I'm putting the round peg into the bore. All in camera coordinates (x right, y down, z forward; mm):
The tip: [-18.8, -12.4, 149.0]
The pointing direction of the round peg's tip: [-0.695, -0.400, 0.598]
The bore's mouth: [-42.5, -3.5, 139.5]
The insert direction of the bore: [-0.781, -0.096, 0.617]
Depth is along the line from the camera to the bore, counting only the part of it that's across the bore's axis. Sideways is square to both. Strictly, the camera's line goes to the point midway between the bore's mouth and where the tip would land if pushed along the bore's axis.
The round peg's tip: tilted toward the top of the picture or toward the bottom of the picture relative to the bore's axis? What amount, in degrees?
Up, 18°
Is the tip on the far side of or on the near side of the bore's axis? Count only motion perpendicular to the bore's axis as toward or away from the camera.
Far side
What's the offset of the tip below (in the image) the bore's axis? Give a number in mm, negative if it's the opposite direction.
-10.8
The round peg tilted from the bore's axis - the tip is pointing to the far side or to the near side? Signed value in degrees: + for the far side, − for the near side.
2
